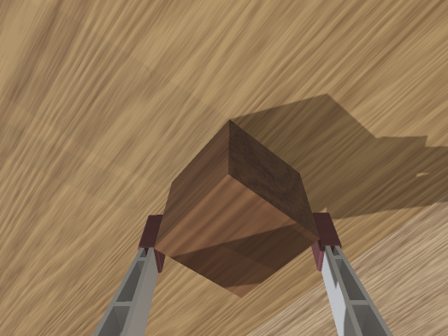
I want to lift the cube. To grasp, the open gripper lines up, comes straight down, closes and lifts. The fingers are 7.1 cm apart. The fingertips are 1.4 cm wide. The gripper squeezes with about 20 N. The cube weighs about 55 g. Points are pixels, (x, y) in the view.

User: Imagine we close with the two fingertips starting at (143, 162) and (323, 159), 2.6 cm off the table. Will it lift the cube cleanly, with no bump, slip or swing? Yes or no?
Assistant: No
